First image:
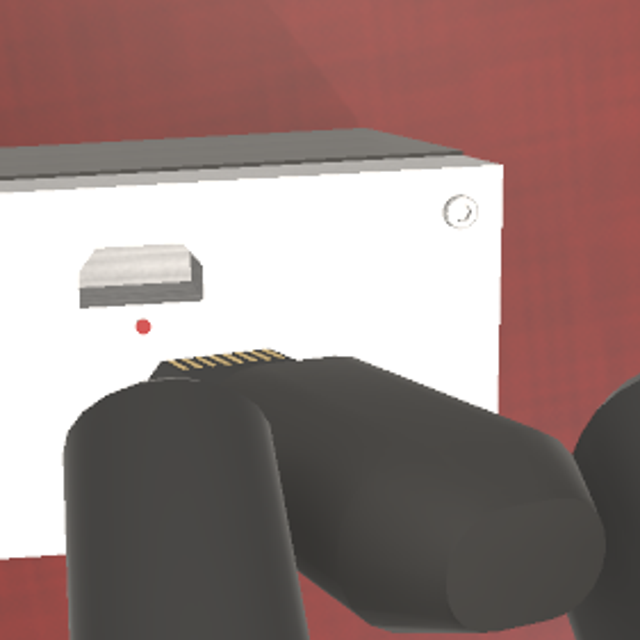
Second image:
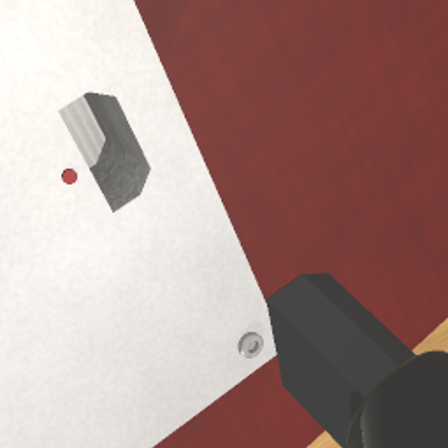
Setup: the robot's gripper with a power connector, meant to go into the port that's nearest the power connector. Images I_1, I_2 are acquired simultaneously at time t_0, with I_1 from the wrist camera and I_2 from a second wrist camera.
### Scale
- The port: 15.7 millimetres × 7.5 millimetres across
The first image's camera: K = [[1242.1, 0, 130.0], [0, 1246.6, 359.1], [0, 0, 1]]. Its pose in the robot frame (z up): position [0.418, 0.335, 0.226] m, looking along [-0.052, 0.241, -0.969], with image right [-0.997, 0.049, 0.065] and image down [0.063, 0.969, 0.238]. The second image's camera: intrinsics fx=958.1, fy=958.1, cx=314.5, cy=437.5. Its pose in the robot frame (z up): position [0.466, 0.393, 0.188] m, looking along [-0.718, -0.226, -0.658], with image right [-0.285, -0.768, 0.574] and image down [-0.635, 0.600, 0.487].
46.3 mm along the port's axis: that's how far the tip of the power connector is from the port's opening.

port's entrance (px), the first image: (140, 275)
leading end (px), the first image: (215, 393)
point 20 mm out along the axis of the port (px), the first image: (154, 306)
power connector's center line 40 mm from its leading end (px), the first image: (499, 549)
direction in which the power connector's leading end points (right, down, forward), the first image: [-0.37, -0.21, 0.90]
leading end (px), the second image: (301, 324)
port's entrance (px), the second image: (110, 148)
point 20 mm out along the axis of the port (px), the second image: (184, 198)
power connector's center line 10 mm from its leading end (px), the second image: (366, 388)
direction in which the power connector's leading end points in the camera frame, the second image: [-0.63, -0.66, 0.40]
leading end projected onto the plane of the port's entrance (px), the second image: (103, 180)
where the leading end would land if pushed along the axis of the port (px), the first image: (166, 296)

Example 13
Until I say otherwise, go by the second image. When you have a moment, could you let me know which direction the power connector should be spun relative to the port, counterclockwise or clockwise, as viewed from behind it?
Counterclockwise

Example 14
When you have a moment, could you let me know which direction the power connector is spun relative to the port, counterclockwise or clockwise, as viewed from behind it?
Clockwise

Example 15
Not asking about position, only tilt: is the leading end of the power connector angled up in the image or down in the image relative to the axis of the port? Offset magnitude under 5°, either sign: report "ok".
up

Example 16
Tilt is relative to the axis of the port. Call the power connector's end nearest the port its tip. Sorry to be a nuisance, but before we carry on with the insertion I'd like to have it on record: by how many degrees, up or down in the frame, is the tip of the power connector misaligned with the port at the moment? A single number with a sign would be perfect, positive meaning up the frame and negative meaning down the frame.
+17°

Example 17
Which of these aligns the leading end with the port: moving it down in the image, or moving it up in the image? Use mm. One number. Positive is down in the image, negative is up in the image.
-4

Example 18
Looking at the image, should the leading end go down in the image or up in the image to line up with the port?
up

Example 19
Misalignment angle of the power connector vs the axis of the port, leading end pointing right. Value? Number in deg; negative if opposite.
-6

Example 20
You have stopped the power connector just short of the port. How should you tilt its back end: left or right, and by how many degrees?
Left, 6°

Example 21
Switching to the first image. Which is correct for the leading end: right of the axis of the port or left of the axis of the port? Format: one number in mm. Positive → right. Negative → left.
+3

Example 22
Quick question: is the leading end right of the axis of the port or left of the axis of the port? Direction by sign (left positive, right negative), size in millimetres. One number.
-3
